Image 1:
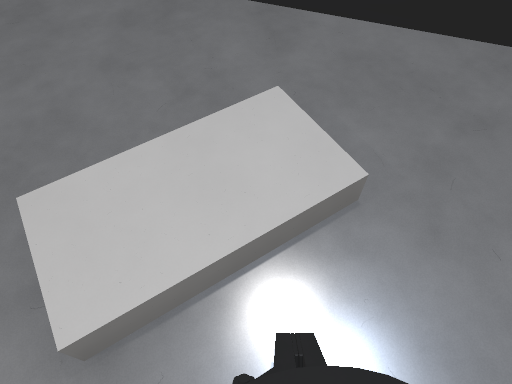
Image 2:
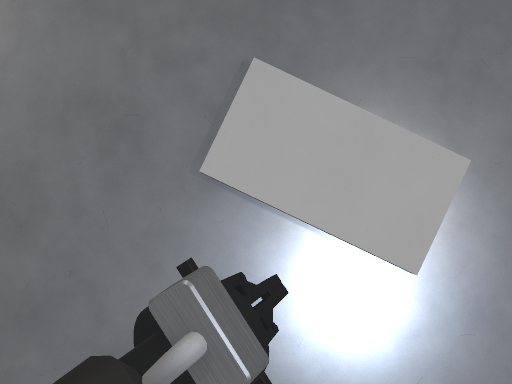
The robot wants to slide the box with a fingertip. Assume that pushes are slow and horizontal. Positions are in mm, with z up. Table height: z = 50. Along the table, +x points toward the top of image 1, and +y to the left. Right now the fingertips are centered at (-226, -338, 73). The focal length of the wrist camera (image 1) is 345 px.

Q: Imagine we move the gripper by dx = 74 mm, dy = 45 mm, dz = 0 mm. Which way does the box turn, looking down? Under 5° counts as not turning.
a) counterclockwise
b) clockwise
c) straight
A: c

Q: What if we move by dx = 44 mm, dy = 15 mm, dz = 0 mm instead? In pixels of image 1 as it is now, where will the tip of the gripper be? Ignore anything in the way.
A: (261, 256)

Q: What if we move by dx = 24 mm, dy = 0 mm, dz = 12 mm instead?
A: (293, 285)

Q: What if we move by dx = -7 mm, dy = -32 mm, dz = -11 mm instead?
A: (361, 365)

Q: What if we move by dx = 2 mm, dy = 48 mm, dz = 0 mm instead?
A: (190, 341)
